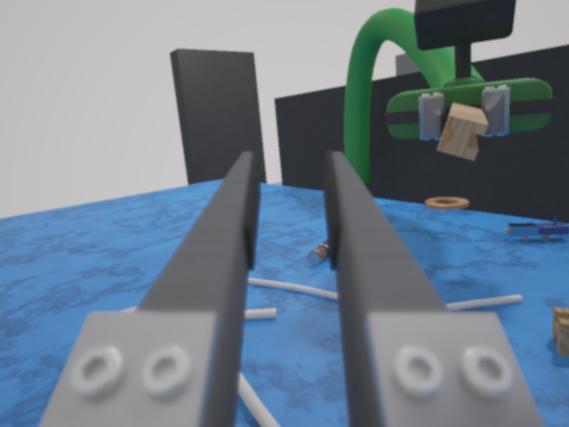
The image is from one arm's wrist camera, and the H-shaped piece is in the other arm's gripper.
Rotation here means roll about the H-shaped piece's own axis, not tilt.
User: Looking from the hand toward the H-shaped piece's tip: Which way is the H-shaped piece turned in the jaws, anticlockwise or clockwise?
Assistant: anticlockwise
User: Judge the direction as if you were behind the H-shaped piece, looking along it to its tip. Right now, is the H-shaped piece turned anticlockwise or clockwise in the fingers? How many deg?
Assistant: 19 degrees anticlockwise
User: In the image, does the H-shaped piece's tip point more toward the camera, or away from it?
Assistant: toward
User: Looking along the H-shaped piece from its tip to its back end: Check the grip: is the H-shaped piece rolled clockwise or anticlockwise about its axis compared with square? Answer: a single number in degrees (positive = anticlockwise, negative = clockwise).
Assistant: -19
